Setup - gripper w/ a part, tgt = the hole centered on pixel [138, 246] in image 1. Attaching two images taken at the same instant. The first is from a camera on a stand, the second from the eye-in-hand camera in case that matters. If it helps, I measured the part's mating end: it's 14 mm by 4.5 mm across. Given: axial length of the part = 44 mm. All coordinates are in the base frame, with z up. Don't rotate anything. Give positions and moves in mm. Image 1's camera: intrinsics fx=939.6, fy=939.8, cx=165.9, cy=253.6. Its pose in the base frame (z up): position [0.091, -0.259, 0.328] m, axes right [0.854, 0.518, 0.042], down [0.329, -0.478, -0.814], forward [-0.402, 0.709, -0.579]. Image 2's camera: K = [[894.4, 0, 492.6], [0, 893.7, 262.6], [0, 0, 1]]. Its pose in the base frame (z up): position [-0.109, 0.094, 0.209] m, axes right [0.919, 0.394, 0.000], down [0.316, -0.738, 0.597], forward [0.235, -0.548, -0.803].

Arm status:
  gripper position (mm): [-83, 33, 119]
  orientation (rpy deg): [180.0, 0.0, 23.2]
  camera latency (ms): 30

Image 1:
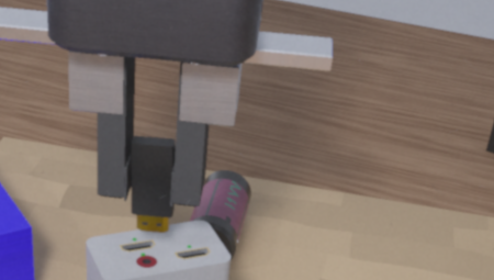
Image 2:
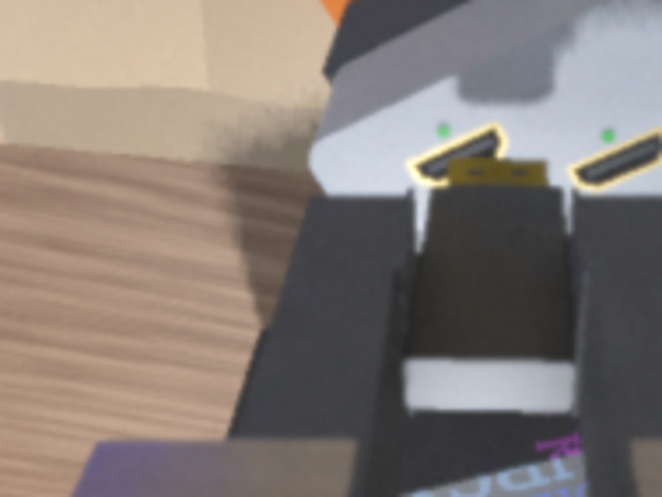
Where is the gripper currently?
[-83, 33, 119]
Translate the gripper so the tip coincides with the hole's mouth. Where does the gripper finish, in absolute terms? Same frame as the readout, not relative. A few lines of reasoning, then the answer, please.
Now at [-83, 33, 119]
Move by [-4, -5, -8]
x: -83 - 4 = -87
y: 33 - 5 = 28
z: 119 - 8 = 111
So: [-87, 28, 111]
